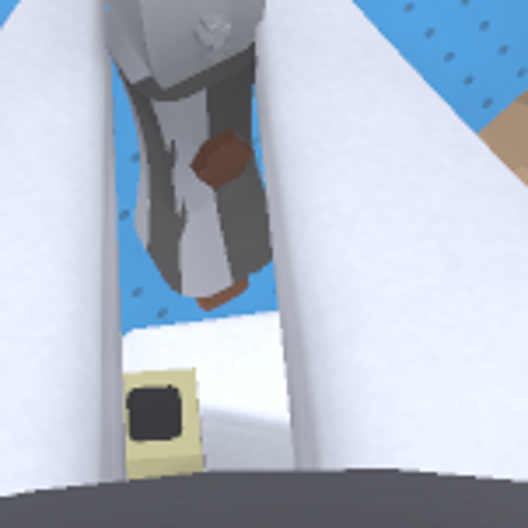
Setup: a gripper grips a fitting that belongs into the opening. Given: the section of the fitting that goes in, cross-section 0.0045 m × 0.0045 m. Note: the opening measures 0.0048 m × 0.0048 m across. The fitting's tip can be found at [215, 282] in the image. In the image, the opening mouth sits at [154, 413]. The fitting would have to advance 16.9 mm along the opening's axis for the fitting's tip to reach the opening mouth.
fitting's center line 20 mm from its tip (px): [191, 118]
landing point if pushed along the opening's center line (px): [225, 407]
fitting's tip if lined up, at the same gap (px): [139, 289]
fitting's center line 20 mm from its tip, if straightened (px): [201, 114]
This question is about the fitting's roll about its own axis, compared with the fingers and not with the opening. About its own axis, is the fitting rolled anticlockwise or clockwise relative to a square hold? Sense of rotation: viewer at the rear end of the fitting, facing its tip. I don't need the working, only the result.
anticlockwise
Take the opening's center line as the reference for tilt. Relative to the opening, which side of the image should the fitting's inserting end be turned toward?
Left
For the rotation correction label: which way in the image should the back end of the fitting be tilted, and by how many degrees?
Right, 2°
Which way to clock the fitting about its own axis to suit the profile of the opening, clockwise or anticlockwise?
clockwise
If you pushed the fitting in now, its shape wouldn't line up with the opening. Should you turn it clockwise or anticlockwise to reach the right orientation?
Turn it clockwise.
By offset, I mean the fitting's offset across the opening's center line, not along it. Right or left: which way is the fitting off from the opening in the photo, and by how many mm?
Right, 6.2 mm
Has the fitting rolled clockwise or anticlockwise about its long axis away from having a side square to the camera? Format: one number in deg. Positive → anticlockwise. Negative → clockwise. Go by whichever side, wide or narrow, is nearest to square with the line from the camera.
22
